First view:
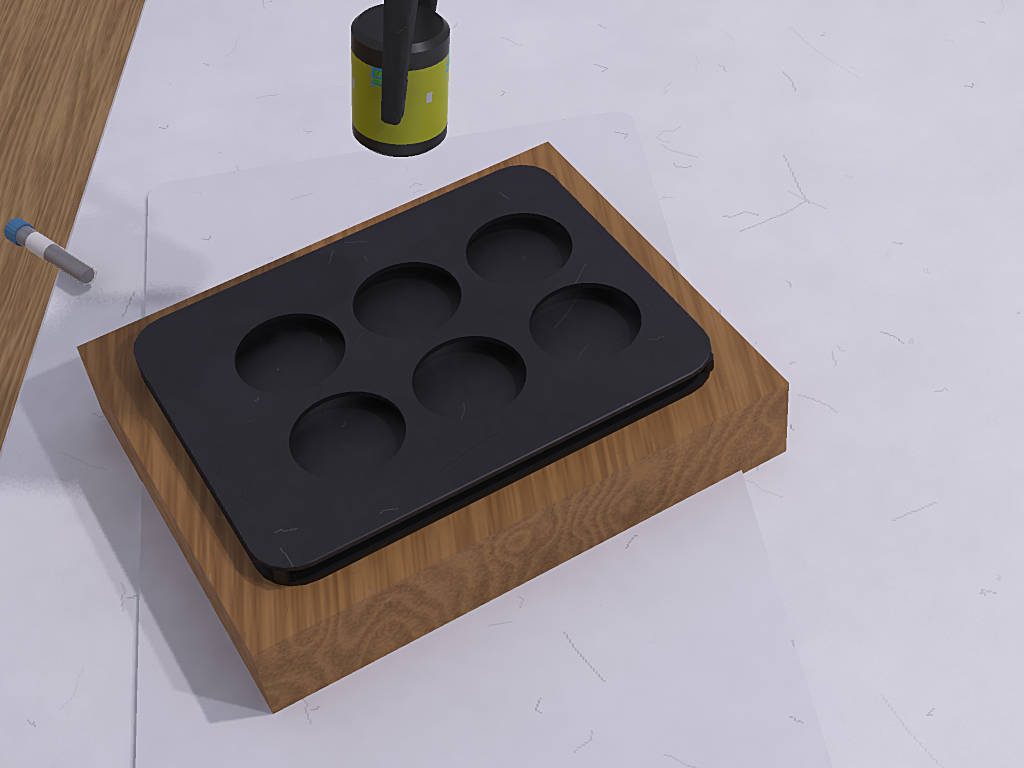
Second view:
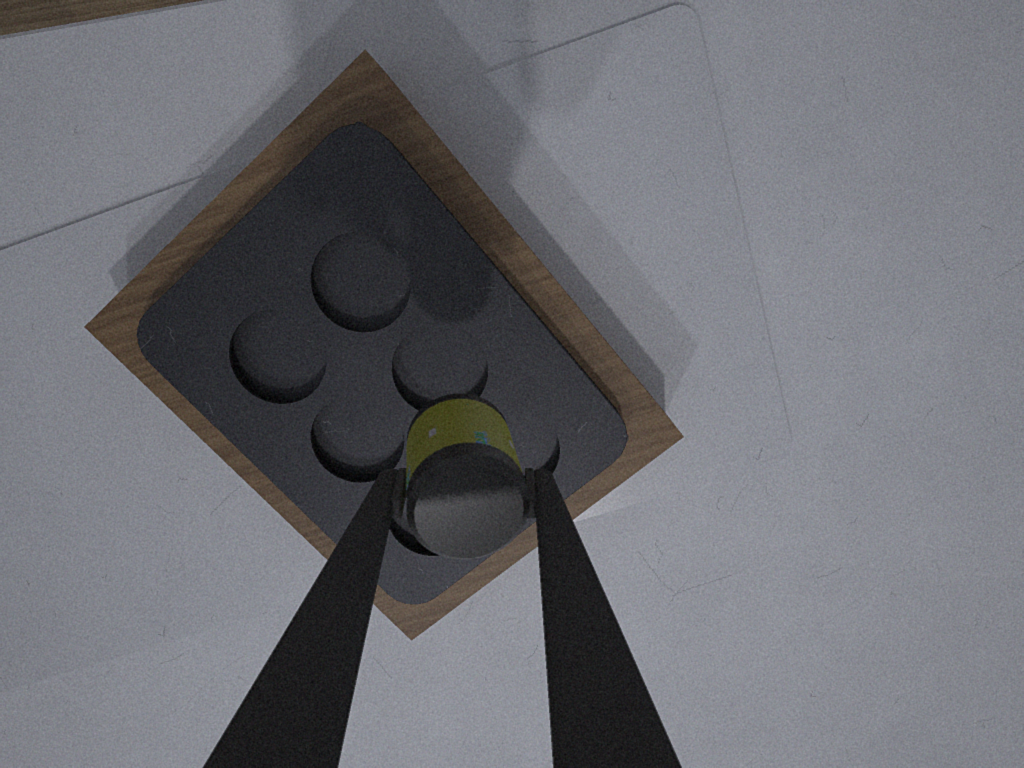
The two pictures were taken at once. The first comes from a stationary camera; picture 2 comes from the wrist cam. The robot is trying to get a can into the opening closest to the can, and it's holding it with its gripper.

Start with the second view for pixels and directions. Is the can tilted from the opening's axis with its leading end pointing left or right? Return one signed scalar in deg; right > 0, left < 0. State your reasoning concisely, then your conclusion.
Leading end at (458, 437)
30 mm back along its center line: (465, 489)
If it were straight, that would be at (450, 477)
The difference has a component of 17.8 px right
At about 3.77 px/mm, that's 17.8 / 3.77 = 4.7 mm
Its rear end leans asin(4.7 / 30) = 9° that way, so its leading end points left
Answer: -9

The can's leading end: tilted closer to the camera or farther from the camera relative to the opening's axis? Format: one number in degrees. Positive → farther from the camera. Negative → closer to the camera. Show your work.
Leading end at (458, 437)
30 mm back along its center line: (465, 489)
If it were straight, that would be at (450, 477)
The difference has a component of 8.5 px farther from the camera
At about 3.47 px/mm, that's 8.5 / 3.47 = 2.4 mm
Its rear end leans asin(2.4 / 30) = 5° that way, so its leading end points closer to the camera
Answer: -5
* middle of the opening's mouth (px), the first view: (407, 299)
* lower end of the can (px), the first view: (399, 134)
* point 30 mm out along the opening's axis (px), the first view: (395, 236)
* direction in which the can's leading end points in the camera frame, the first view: [-0.06, 0.76, 0.65]
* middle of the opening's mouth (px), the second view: (439, 370)
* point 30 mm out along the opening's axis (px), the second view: (432, 391)
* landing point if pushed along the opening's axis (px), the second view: (468, 380)
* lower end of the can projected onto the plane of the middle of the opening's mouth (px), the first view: (424, 278)

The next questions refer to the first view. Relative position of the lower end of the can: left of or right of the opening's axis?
right

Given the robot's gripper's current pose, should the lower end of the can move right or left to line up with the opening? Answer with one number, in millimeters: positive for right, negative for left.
-7.7
